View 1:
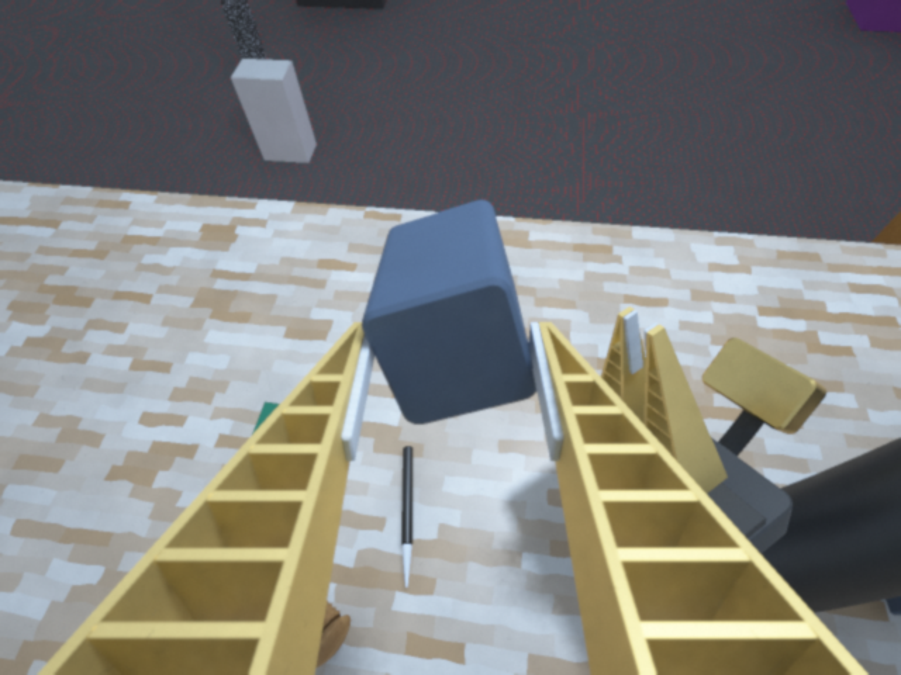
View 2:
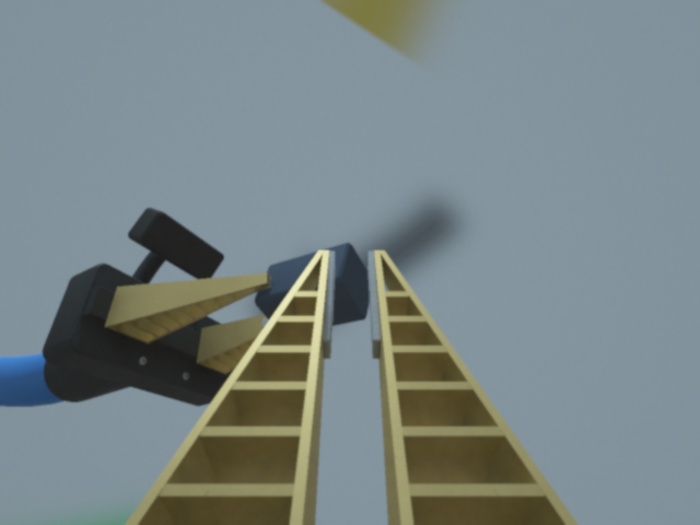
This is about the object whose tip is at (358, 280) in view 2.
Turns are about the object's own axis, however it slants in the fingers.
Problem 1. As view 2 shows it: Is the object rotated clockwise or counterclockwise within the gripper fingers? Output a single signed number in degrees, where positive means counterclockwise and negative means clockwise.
-17.4
